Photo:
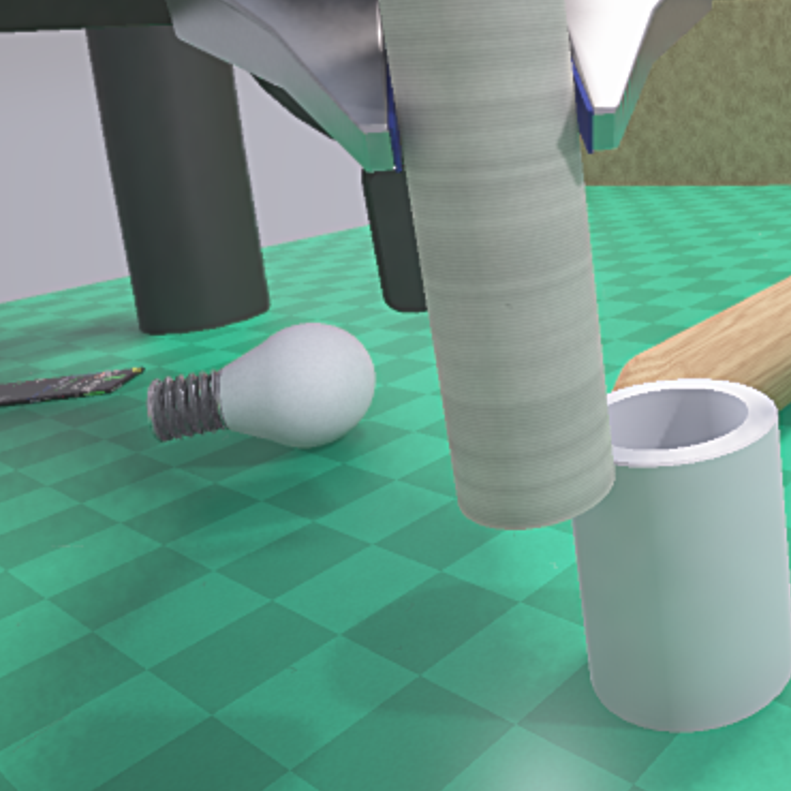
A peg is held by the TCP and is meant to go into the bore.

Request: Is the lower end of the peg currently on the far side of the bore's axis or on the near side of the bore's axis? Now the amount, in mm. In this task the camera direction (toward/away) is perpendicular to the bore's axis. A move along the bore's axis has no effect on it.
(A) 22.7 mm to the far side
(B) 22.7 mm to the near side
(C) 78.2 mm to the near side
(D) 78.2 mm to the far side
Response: B
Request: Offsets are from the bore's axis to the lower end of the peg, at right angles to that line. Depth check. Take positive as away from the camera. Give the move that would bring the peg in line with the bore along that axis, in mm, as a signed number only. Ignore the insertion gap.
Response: +22.7
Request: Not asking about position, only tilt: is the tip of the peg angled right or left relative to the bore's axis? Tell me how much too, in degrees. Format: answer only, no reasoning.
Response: 0°
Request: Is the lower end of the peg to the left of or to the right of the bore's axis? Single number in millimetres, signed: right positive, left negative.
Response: -18.5
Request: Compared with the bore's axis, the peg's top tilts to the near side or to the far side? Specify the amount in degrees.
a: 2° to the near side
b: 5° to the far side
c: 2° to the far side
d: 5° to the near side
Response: d
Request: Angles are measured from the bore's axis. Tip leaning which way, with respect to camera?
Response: Away from the camera.
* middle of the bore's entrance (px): [669, 416]
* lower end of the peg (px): [537, 483]
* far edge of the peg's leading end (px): [539, 446]
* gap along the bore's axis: 2.8 mm
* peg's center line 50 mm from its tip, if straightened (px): [485, 68]
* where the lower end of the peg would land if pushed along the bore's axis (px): [540, 505]
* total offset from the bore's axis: 29.3 mm
